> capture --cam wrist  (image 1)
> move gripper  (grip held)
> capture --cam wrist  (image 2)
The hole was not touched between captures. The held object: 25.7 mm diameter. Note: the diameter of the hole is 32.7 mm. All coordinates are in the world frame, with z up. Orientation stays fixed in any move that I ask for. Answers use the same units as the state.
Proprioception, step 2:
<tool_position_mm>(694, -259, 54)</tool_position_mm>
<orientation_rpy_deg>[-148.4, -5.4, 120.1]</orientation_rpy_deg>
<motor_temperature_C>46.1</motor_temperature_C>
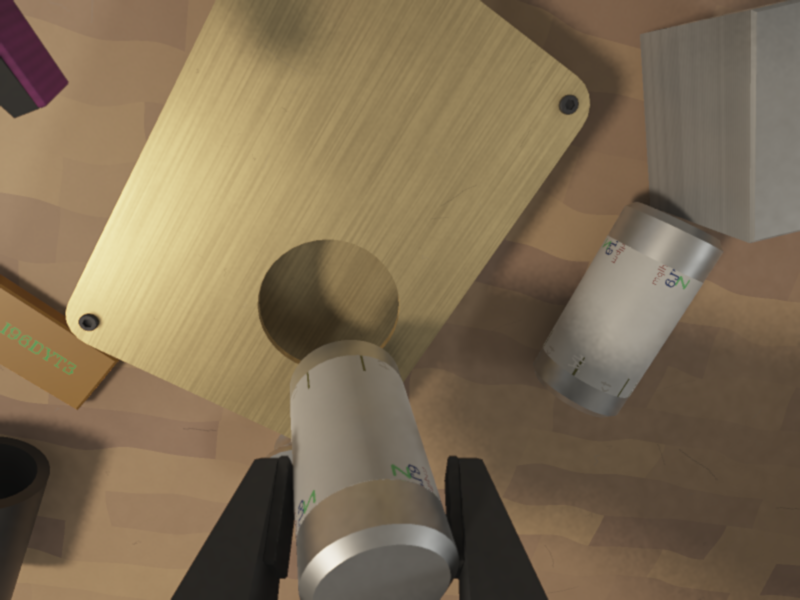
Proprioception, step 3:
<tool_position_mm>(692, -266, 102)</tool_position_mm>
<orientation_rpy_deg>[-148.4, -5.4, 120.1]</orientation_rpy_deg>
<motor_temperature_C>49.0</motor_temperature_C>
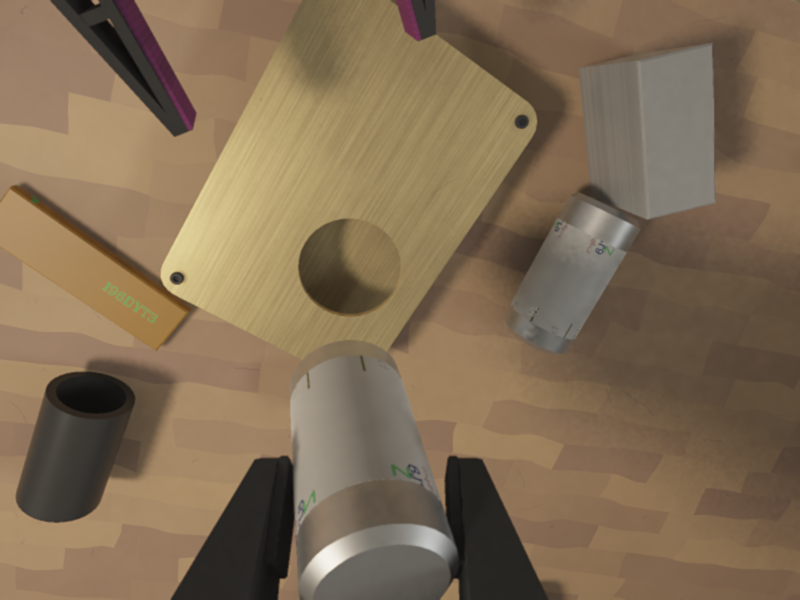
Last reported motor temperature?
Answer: 49.0 C
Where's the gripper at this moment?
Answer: (692, -266, 102)
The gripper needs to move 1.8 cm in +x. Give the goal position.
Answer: (710, -266, 102)
